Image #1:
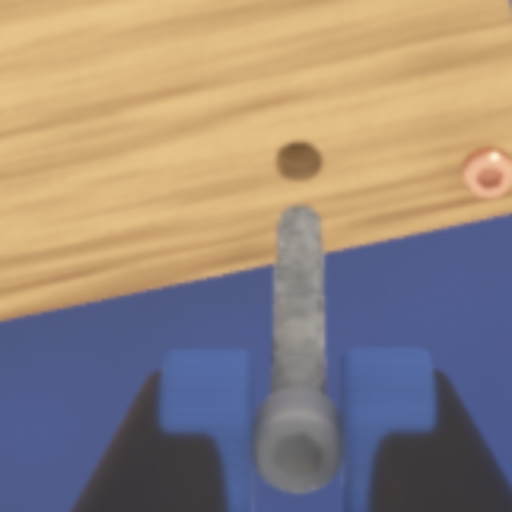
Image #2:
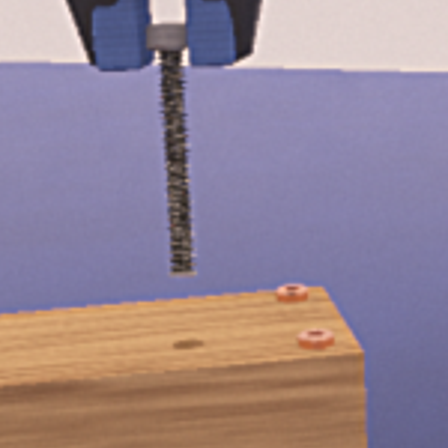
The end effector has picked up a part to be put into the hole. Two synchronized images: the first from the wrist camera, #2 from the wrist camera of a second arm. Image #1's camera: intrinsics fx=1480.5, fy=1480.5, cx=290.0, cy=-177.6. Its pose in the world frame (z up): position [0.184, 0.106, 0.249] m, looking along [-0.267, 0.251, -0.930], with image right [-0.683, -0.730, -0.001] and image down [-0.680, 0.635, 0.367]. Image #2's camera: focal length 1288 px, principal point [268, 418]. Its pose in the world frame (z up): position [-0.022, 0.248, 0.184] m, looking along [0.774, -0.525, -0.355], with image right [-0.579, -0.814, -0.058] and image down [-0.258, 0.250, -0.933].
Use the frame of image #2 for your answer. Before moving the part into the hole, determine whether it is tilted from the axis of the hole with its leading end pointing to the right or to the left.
left

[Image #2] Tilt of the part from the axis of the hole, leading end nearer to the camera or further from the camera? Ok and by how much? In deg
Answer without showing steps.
10° nearer

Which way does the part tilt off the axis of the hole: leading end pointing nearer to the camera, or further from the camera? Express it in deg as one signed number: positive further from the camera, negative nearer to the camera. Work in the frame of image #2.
-10
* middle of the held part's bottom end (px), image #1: [299, 223]
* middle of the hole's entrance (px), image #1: [298, 161]
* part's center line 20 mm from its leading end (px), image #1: [298, 349]
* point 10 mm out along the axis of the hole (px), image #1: [299, 227]
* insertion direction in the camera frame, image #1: [0.00, -0.37, 0.93]
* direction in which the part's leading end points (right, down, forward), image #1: [0.01, -0.20, 0.98]
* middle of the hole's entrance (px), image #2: [188, 344]
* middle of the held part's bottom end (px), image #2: [183, 275]
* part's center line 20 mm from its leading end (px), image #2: [174, 124]
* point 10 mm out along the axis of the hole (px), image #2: [182, 273]
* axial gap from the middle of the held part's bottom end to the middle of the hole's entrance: 10 mm
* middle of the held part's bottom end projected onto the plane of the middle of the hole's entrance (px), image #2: [188, 343]
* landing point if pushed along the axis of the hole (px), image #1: [299, 159]
